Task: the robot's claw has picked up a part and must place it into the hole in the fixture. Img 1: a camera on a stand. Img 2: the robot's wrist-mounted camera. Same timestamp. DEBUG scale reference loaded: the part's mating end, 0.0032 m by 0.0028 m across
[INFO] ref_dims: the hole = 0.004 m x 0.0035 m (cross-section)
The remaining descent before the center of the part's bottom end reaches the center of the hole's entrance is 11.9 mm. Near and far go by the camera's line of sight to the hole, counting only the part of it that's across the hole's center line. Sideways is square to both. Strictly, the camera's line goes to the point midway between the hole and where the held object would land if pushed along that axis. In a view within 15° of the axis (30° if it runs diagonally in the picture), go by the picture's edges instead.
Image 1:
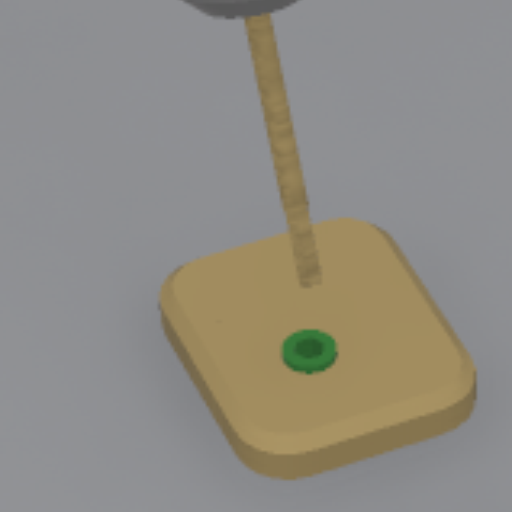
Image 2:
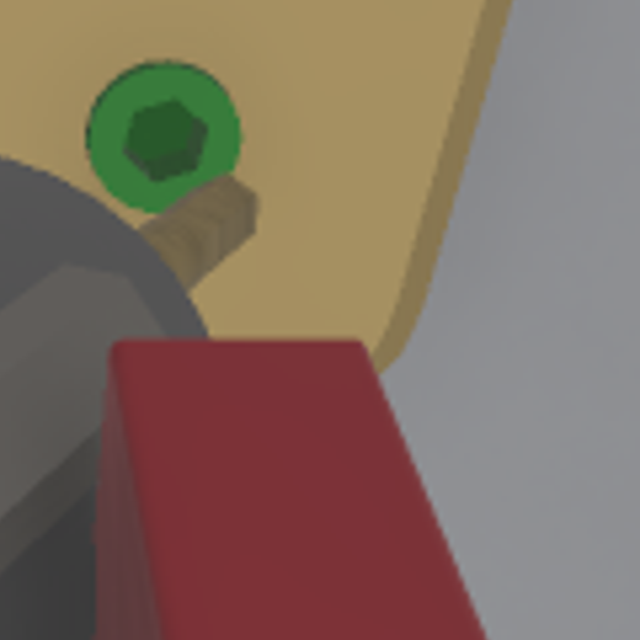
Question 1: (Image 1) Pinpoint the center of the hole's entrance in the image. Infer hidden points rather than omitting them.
[309, 348]
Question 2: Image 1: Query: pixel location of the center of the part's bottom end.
[311, 281]
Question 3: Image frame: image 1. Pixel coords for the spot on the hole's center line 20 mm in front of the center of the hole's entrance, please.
[302, 229]
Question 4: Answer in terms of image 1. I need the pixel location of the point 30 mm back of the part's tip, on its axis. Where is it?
[264, 53]
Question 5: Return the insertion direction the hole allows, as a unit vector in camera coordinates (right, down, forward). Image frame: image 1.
[-0.04, 0.67, 0.74]
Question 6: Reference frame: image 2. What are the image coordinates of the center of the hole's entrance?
[165, 140]
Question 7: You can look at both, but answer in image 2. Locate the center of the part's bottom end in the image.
[225, 209]
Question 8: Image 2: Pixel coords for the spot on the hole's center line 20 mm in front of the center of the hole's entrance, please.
[231, 269]
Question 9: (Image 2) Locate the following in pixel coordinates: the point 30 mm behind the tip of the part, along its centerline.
[30, 368]
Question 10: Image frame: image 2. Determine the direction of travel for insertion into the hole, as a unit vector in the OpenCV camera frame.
[0.00, -0.29, 0.96]
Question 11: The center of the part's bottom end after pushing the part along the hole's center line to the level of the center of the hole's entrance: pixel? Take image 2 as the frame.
[186, 137]
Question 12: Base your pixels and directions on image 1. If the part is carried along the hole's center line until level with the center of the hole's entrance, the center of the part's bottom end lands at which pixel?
[314, 351]
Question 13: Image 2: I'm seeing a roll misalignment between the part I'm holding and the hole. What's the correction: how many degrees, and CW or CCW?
12° CW
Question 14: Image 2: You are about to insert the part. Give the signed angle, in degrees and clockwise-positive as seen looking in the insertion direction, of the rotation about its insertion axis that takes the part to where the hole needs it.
+12°
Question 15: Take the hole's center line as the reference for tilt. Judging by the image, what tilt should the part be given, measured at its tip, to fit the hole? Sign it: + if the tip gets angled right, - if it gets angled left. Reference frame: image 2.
-16°
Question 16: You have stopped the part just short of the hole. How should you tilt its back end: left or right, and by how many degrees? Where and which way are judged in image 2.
Right, 16°
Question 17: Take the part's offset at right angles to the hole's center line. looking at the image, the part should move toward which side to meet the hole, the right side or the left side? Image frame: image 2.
the left side
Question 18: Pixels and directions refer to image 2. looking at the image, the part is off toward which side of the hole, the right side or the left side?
the right side
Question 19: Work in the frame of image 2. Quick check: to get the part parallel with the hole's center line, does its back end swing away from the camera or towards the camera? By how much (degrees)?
away, 15°
